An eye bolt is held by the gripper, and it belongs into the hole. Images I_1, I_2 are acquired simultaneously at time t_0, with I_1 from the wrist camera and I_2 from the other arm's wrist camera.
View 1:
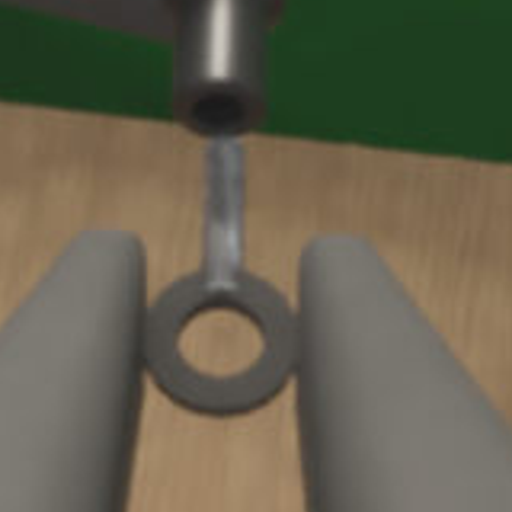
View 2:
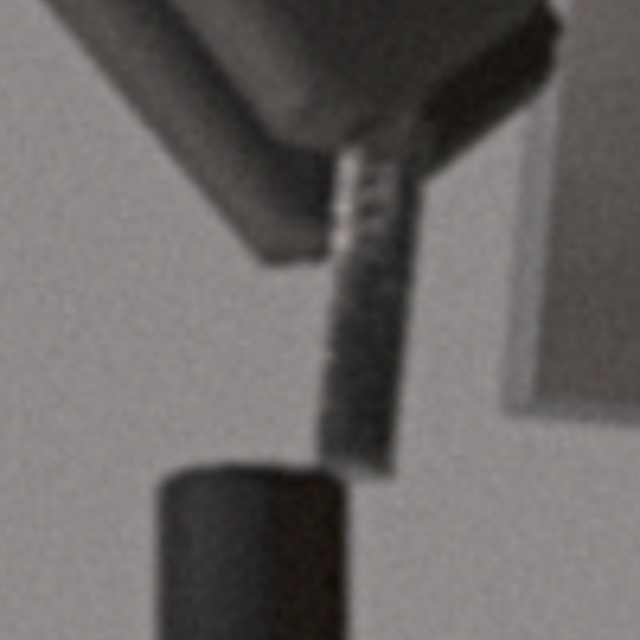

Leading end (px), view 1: (225, 147)
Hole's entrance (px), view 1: (219, 112)
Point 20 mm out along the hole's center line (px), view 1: (211, 297)
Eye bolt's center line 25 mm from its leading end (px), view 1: (219, 394)
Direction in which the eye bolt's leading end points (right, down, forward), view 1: [0.02, -0.90, 0.43]
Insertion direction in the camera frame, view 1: [0.03, -0.85, 0.53]
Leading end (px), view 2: (352, 474)
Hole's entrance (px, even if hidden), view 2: (252, 478)
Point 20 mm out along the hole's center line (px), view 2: (252, 23)
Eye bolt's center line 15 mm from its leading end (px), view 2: (389, 138)
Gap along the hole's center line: 0.3 mm
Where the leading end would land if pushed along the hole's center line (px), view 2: (352, 481)
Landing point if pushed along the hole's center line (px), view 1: (225, 144)

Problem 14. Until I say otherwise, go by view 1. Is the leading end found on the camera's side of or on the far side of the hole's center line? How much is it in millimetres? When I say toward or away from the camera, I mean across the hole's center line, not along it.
Far side, 4.4 mm

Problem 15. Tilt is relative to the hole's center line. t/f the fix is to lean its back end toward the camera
true

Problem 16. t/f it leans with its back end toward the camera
false

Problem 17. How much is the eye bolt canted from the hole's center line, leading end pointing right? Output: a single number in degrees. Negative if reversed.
-1

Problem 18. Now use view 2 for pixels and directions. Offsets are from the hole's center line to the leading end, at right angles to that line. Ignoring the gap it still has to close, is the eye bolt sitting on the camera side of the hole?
No

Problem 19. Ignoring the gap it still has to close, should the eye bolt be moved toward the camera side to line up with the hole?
Yes

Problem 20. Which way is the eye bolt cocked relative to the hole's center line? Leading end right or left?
Left
